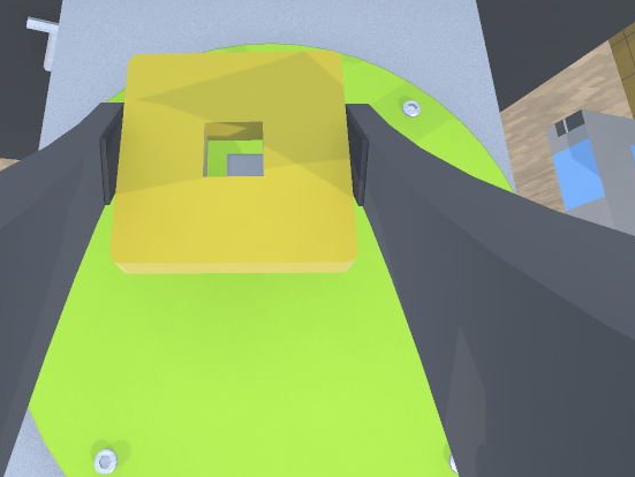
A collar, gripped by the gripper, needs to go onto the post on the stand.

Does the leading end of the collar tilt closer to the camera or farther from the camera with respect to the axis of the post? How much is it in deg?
0°
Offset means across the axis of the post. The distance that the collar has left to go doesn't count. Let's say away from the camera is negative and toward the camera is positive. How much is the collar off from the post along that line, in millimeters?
-1 mm
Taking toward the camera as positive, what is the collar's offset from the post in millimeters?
-1 mm
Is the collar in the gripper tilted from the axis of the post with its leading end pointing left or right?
right
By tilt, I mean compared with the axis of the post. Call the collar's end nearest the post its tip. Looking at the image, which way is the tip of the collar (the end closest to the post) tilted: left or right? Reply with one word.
right
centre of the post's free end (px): (252, 176)
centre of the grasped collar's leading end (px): (235, 165)
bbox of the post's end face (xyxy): [230, 155, 276, 197]
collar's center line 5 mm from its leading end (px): (234, 155)
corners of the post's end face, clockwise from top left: (230, 155), (274, 155), (276, 197), (230, 197)
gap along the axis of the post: 3 mm
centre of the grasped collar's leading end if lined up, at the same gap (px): (253, 171)
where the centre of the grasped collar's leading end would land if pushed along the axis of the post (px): (235, 170)
